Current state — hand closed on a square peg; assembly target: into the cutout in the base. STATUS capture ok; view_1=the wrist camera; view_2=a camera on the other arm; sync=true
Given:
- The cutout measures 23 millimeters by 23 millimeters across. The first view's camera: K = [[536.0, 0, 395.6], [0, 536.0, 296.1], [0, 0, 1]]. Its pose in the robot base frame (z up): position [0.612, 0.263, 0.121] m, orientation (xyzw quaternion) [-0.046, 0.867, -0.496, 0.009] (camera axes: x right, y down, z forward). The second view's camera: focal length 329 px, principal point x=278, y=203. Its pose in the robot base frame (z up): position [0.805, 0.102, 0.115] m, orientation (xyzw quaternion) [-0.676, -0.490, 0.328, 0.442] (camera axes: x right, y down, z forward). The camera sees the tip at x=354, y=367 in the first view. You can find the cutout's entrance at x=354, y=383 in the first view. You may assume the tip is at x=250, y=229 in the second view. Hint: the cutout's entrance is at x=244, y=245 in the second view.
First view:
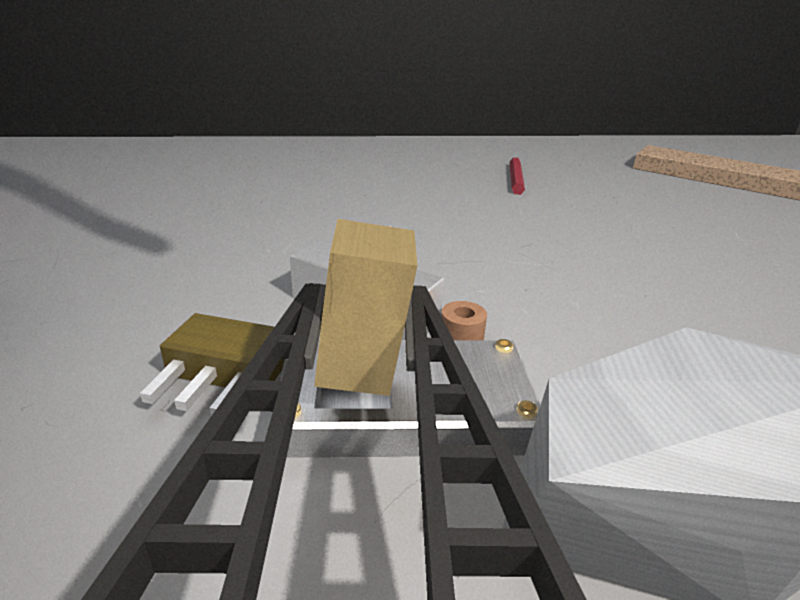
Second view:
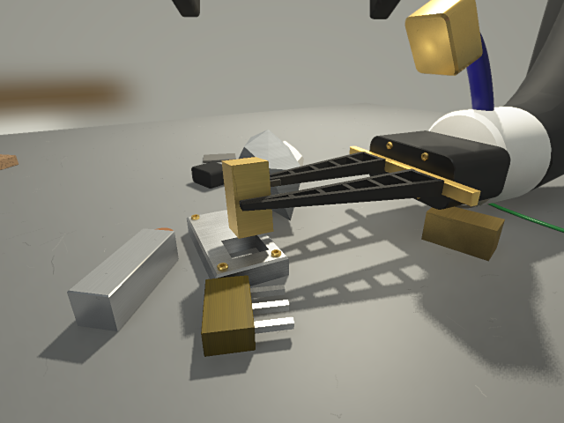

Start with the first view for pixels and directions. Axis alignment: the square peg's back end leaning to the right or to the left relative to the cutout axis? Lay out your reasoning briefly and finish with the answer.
Tip at x=354, y=367
30 mm back along its center line: x=368, y=279
If it were straight, that would be at x=353, y=278
The difference has a component of 15.5 px to the right
At about 3.75 px/mm, that's 15.5 / 3.75 = 4.1 mm
Its back end leans asin(4.1 / 30) = 8° that way, so its tip points to the left
Answer: Right

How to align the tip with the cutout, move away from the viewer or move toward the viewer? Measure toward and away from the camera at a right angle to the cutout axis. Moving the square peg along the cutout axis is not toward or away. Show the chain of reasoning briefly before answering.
The first view: tip at x=354, y=367, cutout at x=354, y=383
The second view: tip at x=250, y=229, cutout at x=244, y=245
Let g be the gap along the axis, d the offset away from the first view's camera, and s the offset to the right in the first view
s ≈ 0.0 mm
In the first view it looks 4.5 mm out along the axis: 0.77 g + 0.64 d = 4.5
In the second view it looks 4.2 mm across the axis (right is positive): -0.94 d - 0.34 s = 4.2
Solving: g = 9.6 mm, d = -4.5 mm
Answer: Away

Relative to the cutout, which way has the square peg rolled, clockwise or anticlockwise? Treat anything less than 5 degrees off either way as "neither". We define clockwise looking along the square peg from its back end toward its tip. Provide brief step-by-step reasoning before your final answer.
Across its tip, its midline runs from x=318, y=362 to x=389, y=372
Matched to the cutout, that would run from x=318, y=363 to x=389, y=371
So it's rolled about 2° clockwise
Answer: neither

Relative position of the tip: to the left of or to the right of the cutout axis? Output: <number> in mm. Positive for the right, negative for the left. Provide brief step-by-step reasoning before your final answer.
Tip at x=354, y=367, cutout at x=354, y=383
Gap along the axis ≈ 9.6 mm
Pushed straight in, it lands at x=354, y=392
Its miss has a component of 0.1 px to the right
Scale that way ≈ 3.26 px/mm
Offset = 0.1 / 3.26 = 0.0 mm
Answer: 0.0
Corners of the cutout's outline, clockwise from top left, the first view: x=320, y=360, x=390, y=360, x=392, y=408, x=313, y=408
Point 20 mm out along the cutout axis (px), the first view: x=353, y=329
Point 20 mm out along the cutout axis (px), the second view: x=242, y=215
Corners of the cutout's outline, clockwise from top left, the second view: x=220, y=240, x=255, y=233, x=269, y=249, x=232, y=258
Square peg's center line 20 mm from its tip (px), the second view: x=247, y=197
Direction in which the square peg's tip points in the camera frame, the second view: [0.06, 0.96, 0.27]
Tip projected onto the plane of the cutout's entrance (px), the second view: x=251, y=243
